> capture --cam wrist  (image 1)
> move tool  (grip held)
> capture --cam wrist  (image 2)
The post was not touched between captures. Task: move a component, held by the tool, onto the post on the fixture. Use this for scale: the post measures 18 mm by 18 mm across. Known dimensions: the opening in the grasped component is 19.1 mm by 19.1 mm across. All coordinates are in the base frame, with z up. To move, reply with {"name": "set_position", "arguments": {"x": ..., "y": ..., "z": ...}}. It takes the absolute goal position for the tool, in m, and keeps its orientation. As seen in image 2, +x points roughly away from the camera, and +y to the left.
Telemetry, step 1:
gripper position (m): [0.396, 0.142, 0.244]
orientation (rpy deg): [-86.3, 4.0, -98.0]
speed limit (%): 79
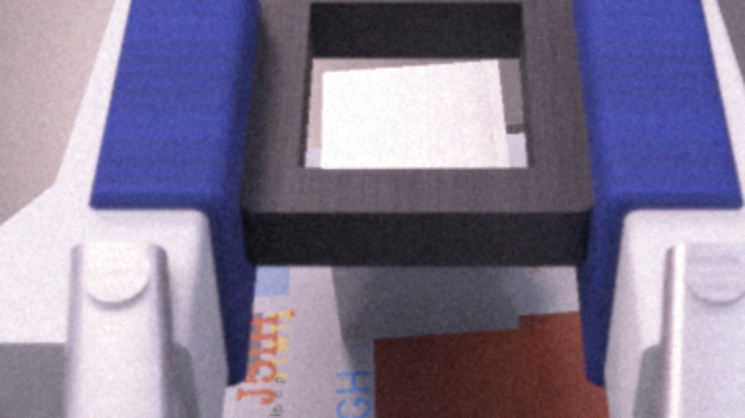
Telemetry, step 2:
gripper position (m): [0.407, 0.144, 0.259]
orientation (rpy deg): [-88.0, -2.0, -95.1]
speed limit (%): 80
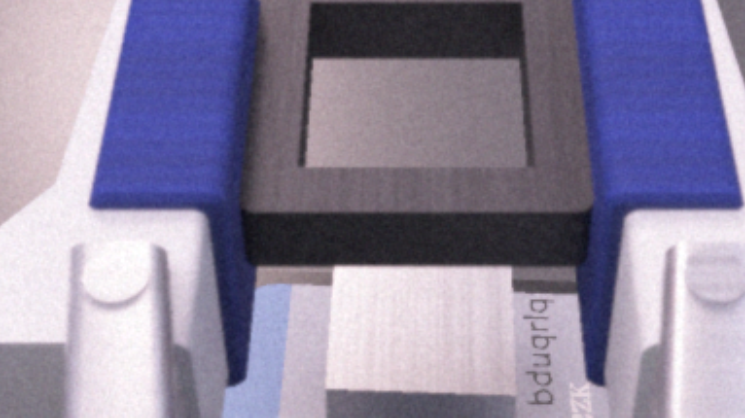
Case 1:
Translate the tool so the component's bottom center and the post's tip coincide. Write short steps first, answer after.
Now at [0.407, 0.144, 0.259]
Move by [0.001, -0.002, -0.026]
x: 0.407 + 0.001 = 0.408
y: 0.144 - 0.002 = 0.142
z: 0.259 - 0.026 = 0.233
So: {"name": "set_position", "arguments": {"x": 0.408, "y": 0.142, "z": 0.233}}

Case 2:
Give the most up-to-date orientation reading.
[-88.0, -2.0, -95.1]

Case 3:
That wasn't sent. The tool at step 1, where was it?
[0.396, 0.142, 0.244]

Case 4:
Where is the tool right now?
[0.407, 0.144, 0.259]
